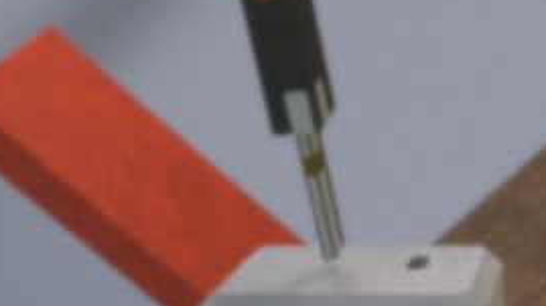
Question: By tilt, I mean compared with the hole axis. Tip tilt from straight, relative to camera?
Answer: 11.1° away from the camera.
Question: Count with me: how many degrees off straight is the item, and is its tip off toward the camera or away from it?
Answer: 11.1 degrees, away from the camera.
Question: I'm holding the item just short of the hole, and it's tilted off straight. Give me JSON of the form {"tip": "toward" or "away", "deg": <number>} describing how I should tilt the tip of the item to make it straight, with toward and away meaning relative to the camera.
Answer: {"tip": "toward", "deg": 11.1}
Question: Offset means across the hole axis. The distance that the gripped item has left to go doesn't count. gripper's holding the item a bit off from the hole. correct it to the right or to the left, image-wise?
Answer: to the right
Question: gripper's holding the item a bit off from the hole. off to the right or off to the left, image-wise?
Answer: to the left
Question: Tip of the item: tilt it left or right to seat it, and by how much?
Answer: Left by 8.0°
